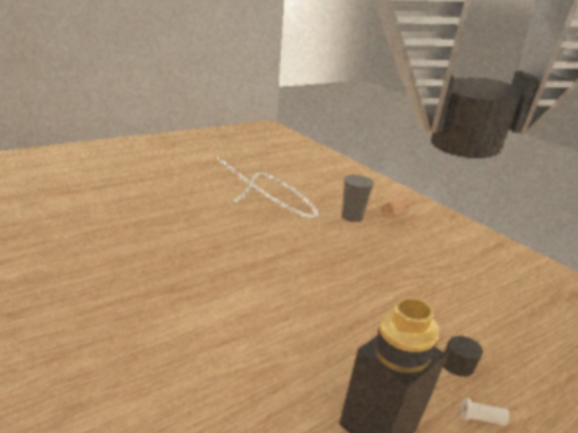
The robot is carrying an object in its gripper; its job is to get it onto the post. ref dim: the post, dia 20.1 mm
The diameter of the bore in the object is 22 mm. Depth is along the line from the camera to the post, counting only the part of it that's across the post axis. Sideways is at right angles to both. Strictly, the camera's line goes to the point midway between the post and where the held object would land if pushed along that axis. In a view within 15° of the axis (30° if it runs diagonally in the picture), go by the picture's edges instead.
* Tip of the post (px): (414, 308)
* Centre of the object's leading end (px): (465, 144)
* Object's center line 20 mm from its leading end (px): (481, 88)
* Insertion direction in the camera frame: [-0.02, 0.75, 0.66]
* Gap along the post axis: 90 mm
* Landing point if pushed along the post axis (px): (416, 315)
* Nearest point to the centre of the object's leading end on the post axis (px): (462, 138)
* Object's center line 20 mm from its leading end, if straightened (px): (481, 88)
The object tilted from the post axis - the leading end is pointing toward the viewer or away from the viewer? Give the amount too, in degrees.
Away, 1.3°
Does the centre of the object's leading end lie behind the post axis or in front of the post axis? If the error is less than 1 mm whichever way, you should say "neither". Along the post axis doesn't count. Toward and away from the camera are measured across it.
In front
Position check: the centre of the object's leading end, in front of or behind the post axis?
In front
